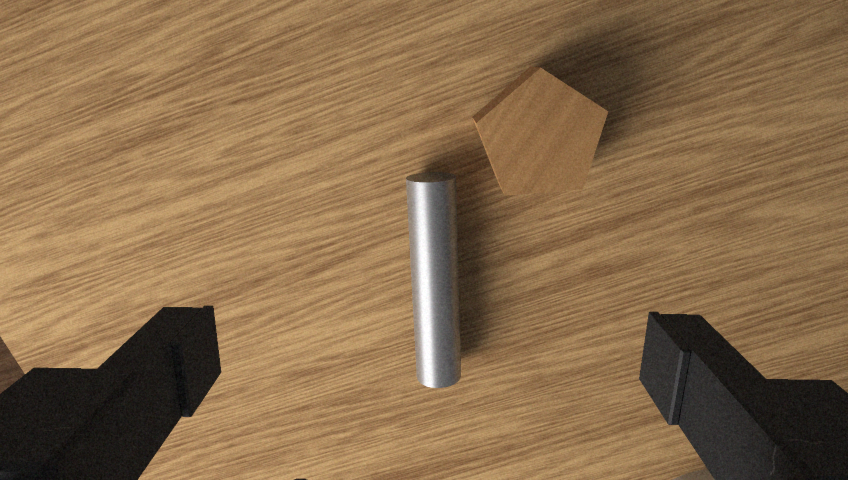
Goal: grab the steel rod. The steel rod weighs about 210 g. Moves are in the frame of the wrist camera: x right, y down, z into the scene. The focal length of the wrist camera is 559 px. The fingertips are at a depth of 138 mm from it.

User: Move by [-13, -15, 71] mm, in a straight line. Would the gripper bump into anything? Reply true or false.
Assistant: false
